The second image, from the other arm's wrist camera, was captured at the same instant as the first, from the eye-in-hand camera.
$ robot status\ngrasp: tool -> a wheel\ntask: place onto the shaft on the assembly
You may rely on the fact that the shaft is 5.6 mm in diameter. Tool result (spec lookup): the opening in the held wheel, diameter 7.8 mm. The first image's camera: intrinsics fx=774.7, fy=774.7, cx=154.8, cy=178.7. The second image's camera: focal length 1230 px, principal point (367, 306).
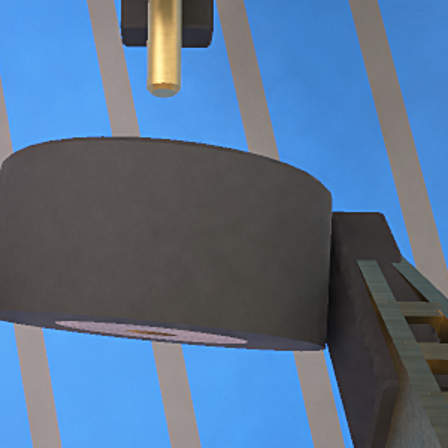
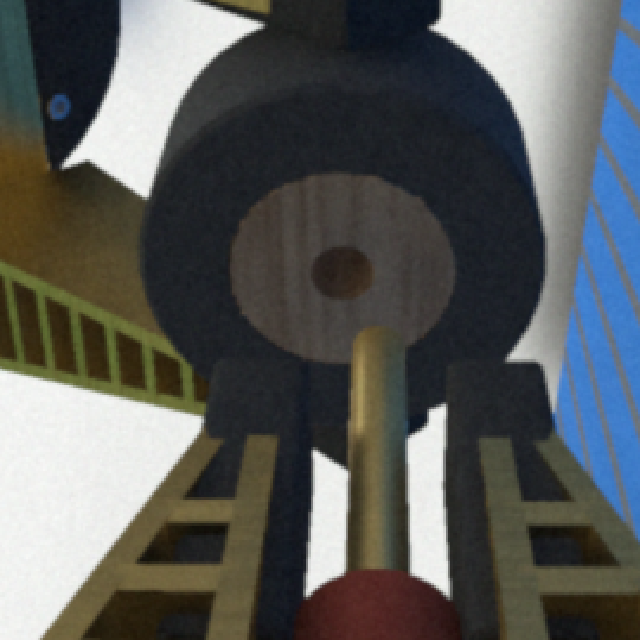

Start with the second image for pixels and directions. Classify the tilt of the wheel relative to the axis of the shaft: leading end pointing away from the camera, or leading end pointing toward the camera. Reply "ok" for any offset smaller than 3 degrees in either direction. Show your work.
Leading end at (342, 273)
20 mm back along its center line: (346, 191)
If it were straight, that would be at (346, 202)
The difference has a component of 11.2 px toward the camera
At about 6.79 px/mm, that's 11.2 / 6.79 = 1.6 mm
Its tail end leans asin(1.6 / 20) = 5° that way, so its leading end points away from the camera
Final answer: away
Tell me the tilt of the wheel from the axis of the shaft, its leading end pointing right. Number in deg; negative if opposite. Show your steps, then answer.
Leading end at (342, 273)
20 mm back along its center line: (346, 191)
If it were straight, that would be at (346, 202)
The difference has a component of 0.9 px left
At about 7.44 px/mm, that's 0.9 / 7.44 = 0.1 mm
Its tail end leans asin(0.1 / 20) = 0° that way
Final answer: 0
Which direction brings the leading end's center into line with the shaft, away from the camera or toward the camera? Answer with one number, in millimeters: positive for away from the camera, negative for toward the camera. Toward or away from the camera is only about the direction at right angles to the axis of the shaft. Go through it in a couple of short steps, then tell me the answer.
The second image: leading end at (342, 273), shaft at (379, 343)
The first image: leading end at (165, 186), shaft at (163, 93)
Let g be the gap along the axis, d the offset away from the second image's camera, and s the offset to the right in the second image
s ≈ -4.4 mm
In the second image it looks 8.4 mm out along the axis: 0.53 g - 0.85 d - 0.03 s = 8.4
In the first image it looks 14.0 mm out along the axis: 0.94 g - 0.01 d + 0.35 s = 14.0
Solving: g = 16.5 mm, d = 0.6 mm
Final answer: -0.6
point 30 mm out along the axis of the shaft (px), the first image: (161, 278)
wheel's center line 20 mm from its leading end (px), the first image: (152, 319)
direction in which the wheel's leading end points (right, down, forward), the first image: [0.10, -0.96, 0.25]
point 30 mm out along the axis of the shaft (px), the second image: (379, 221)
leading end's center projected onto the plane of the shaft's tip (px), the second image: (338, 347)
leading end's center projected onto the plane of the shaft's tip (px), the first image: (167, 83)
